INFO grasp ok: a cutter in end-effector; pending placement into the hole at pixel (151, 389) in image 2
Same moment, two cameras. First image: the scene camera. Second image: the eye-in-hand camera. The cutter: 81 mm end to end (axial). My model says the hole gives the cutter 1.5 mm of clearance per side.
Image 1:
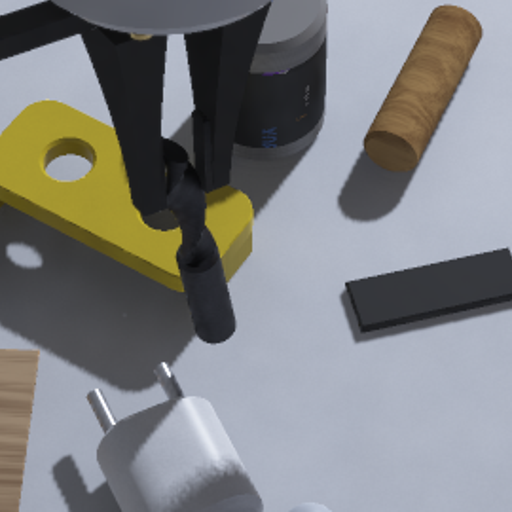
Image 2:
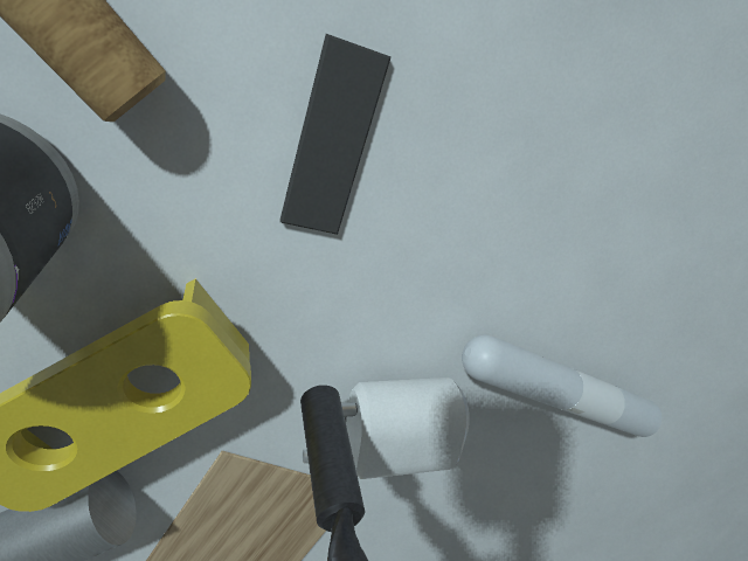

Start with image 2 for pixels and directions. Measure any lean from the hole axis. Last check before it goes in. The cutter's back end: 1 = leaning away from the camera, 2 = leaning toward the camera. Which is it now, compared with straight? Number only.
1
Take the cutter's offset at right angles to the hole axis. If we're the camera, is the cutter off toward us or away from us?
away from us
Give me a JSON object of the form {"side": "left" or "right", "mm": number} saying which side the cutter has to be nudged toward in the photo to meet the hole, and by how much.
{"side": "left", "mm": 43.3}
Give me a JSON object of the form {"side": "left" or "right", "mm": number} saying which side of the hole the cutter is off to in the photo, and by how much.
{"side": "right", "mm": 43.3}
